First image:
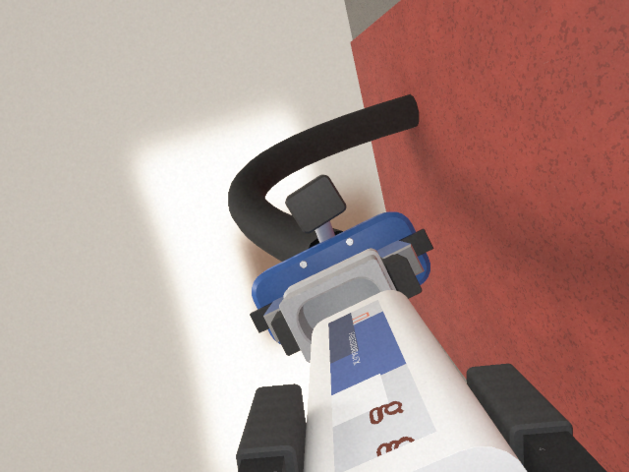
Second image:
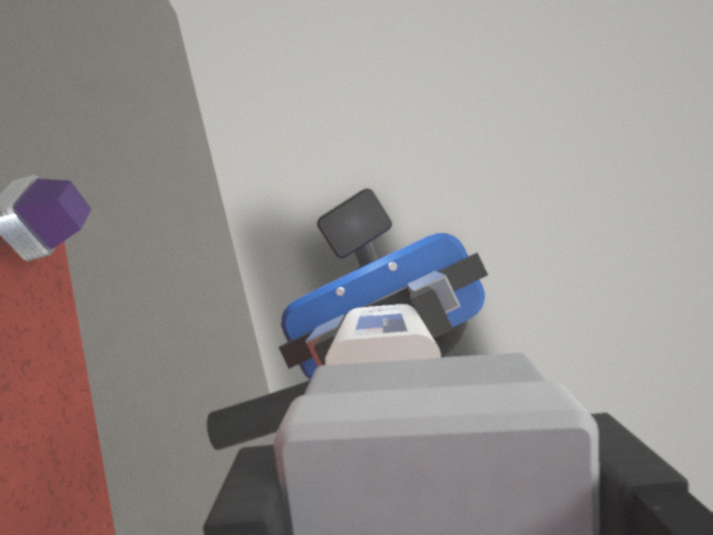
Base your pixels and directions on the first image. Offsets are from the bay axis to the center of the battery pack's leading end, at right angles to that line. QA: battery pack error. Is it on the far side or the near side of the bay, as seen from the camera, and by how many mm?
Near side, 4.6 mm
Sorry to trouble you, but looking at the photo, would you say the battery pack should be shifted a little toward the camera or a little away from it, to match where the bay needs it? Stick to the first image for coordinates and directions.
away
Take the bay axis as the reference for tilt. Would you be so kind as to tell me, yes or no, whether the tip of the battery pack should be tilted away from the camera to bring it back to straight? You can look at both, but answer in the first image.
Yes
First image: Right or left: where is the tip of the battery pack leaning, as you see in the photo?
left
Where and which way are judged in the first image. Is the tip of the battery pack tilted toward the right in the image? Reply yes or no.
no
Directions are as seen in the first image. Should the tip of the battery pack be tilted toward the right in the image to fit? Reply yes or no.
yes
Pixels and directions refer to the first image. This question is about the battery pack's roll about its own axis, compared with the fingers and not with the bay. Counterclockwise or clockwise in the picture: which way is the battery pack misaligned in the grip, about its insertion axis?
counterclockwise
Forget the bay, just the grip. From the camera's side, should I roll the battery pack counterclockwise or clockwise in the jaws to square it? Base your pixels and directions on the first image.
clockwise
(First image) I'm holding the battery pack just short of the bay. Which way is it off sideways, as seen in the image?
Right.
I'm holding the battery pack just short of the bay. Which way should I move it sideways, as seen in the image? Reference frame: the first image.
Left.
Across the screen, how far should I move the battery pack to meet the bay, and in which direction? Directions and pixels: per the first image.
8.6 mm to the left
